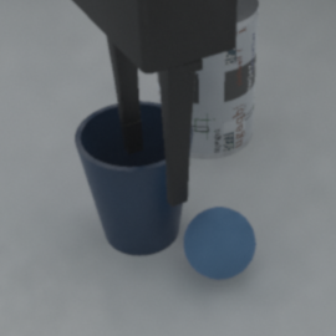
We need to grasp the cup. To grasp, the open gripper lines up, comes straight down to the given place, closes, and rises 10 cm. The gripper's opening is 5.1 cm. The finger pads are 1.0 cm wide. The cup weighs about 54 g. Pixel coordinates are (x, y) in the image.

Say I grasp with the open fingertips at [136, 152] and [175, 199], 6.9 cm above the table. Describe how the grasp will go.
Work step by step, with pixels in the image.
Way in: clear.
The fingers overlap it by 1.2 cm from their tips.
Width at the pads: 0.5 cm
Once gripped, the pads press on it head-on.
Weight: about 54 g
Center of mass: [138, 187], 3.4 cm horizontally from the middle of where it's gripped
The pads can hold that.
Answer: It's held firmly, and lifts cleanly.
